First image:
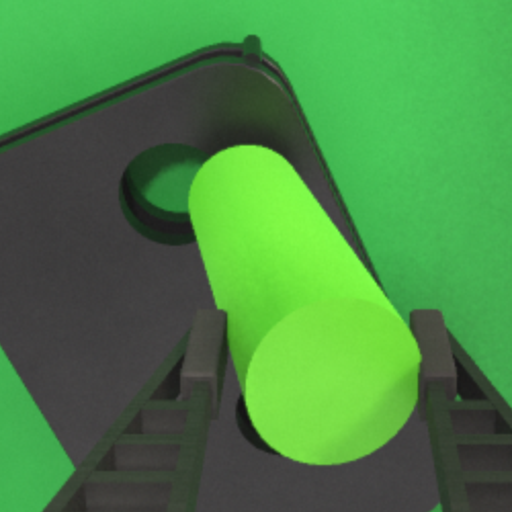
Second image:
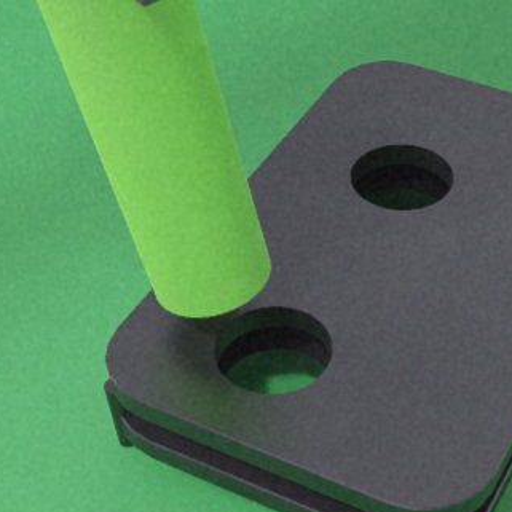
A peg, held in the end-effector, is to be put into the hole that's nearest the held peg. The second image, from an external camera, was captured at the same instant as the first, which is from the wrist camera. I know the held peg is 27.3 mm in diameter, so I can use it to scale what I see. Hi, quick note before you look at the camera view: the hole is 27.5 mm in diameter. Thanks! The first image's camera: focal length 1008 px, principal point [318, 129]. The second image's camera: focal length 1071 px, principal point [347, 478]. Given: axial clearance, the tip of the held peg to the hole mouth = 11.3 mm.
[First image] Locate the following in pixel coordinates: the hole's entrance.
[174, 195]
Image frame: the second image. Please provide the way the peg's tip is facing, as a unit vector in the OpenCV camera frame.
[0.17, 0.63, 0.76]
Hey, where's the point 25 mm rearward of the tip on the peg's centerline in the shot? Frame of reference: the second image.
[181, 184]
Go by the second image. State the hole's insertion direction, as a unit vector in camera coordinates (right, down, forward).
[0.00, 0.59, 0.81]
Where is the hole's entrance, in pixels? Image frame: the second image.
[273, 348]
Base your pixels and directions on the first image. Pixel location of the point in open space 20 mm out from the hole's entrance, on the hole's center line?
[167, 228]
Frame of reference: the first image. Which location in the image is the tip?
[245, 200]
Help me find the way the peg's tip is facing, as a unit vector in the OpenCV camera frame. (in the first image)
[-0.21, -0.22, 0.95]
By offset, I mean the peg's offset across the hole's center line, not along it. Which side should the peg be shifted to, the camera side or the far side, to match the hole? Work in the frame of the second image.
The camera side, 13.7 mm.
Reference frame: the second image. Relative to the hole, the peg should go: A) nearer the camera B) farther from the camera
A
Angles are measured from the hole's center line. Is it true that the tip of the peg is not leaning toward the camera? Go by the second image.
No
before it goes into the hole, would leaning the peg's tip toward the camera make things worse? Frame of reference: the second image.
yes
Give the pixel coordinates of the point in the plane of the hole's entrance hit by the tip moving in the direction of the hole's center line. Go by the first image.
[246, 183]
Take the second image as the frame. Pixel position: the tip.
[212, 276]
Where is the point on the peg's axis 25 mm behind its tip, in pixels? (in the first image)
[262, 234]
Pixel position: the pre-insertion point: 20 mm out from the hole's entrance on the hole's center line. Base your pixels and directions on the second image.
[267, 284]
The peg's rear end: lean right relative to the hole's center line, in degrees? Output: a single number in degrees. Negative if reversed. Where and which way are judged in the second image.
-9
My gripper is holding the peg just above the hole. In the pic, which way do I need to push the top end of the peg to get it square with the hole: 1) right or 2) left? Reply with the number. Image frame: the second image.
1
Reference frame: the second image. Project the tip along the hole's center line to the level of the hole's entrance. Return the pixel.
[217, 311]
